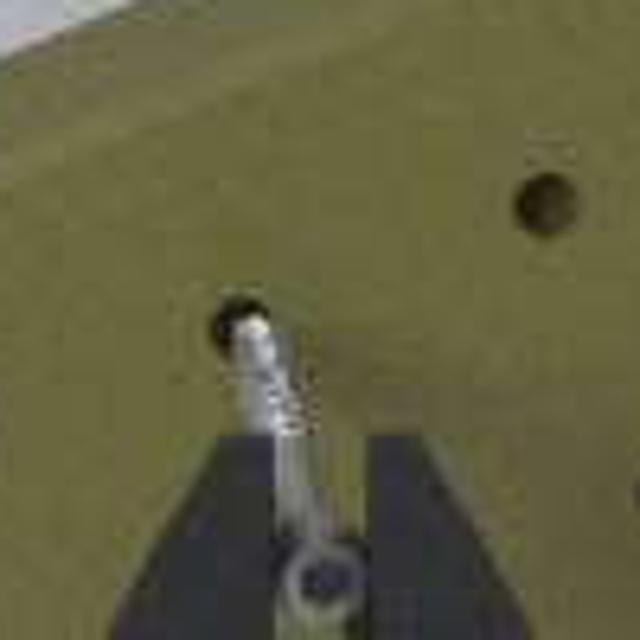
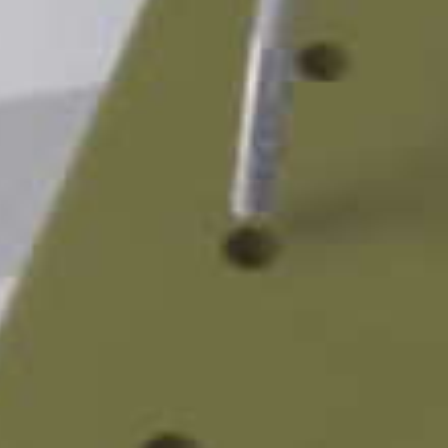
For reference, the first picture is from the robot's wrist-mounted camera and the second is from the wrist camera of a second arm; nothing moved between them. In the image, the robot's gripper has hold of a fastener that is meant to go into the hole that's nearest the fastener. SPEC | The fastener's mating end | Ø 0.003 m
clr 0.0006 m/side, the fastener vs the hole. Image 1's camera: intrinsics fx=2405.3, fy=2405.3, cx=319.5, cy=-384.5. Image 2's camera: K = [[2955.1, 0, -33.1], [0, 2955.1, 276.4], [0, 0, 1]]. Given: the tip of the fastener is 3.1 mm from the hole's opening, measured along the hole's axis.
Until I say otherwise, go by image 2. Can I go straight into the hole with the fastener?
No. Swing the fastener's back end 5° to the left and 7° nearer to the camera, pivoting on its tip. Shift the fastener 1.2 mm nearer to the camera. Then slide it straight in.
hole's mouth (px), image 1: (242, 330)
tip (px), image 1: (256, 340)
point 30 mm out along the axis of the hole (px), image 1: (222, 594)
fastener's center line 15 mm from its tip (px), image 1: (289, 458)
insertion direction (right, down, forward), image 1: [0.00, -0.13, 0.99]
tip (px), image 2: (252, 205)
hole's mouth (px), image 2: (251, 248)
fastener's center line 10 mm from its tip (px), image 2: (268, 92)
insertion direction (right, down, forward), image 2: [0.05, 0.67, 0.74]
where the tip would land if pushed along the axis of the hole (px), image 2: (251, 235)
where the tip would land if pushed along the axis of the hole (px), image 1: (257, 318)

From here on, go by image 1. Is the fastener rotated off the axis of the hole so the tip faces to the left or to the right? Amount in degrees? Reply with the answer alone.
8° left

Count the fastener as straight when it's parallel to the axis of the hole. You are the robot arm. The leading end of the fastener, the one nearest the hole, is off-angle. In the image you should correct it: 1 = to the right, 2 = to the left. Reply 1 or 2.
1
